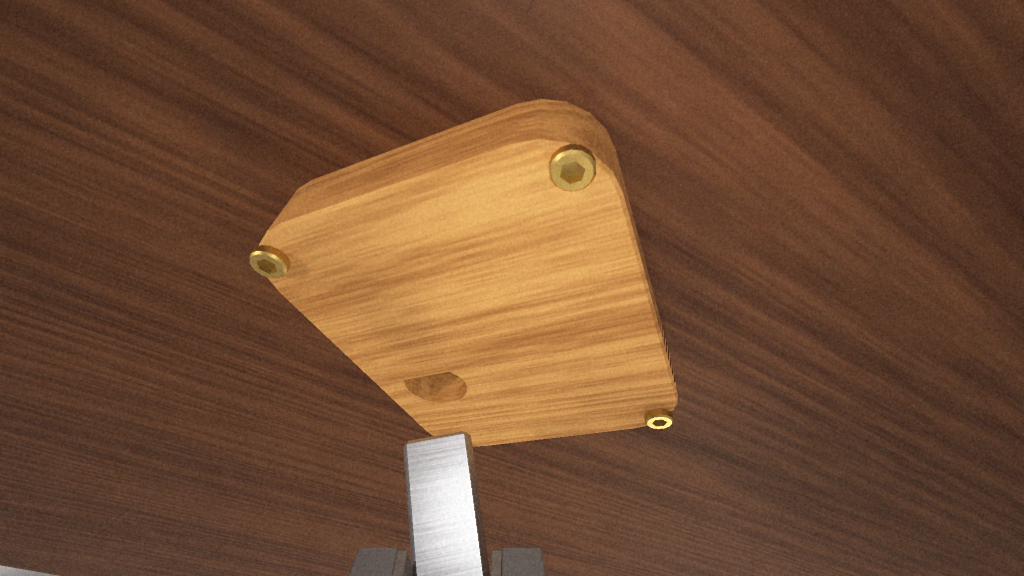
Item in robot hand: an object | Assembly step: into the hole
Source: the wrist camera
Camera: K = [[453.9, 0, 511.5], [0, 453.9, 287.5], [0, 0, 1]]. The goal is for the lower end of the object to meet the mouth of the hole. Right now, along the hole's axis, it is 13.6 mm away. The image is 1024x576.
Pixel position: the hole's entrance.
(435, 387)
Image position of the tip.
(437, 438)
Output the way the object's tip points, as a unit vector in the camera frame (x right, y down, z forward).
[-0.18, -0.88, 0.44]
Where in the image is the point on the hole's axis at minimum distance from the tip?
(423, 442)
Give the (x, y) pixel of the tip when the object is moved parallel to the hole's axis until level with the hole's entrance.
(448, 382)
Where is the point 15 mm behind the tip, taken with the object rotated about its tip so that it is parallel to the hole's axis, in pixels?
(421, 515)
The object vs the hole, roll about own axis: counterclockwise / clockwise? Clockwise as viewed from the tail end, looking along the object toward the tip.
Clockwise
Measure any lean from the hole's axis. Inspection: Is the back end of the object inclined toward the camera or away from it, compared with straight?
The back end is inclined 15° away from the camera.
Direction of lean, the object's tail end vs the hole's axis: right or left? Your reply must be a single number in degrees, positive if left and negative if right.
-18
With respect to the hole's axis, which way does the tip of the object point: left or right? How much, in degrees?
Left, 18 deg
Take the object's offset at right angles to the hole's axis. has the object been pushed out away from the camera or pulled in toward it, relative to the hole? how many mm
pulled in toward the camera, 3.1 mm
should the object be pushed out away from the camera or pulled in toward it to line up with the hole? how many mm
pushed out away from the camera, 3.1 mm
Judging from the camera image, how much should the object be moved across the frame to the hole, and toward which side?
2.7 mm toward the left
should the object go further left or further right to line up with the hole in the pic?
further left
